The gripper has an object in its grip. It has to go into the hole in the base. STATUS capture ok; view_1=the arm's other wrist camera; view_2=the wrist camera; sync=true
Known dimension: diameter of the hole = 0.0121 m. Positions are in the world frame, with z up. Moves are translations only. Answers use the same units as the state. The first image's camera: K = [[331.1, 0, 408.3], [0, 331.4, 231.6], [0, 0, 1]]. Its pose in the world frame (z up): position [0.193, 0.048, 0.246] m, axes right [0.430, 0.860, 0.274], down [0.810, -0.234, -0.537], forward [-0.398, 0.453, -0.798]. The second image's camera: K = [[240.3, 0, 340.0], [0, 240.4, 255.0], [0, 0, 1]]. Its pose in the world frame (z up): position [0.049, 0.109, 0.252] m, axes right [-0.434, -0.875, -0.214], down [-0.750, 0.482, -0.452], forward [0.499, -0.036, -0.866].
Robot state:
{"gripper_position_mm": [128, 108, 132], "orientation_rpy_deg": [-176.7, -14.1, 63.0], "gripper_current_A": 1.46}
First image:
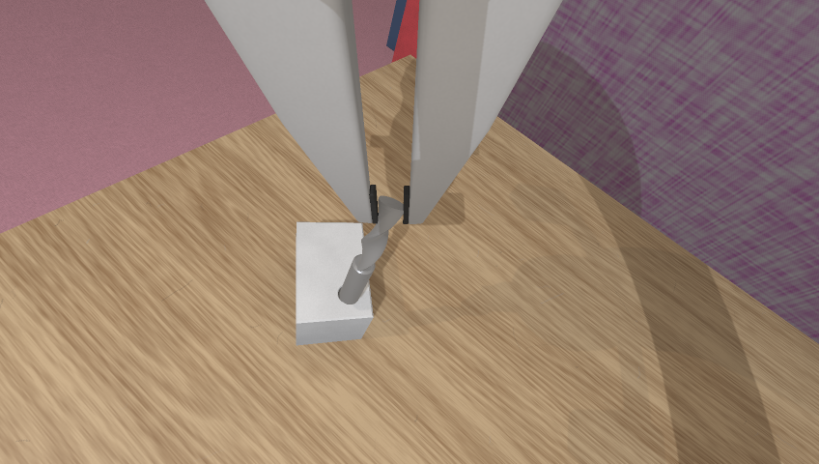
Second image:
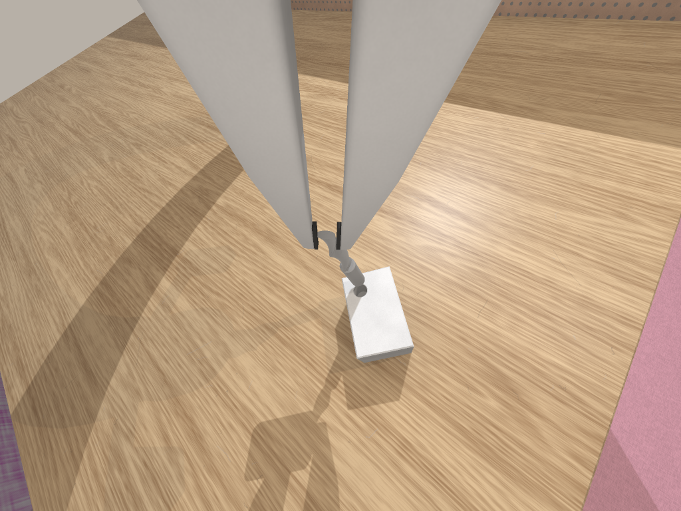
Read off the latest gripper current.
1.46 A

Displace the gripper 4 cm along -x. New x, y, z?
[88, 108, 132]

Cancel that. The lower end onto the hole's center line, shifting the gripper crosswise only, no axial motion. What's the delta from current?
[-5, 3, 0]
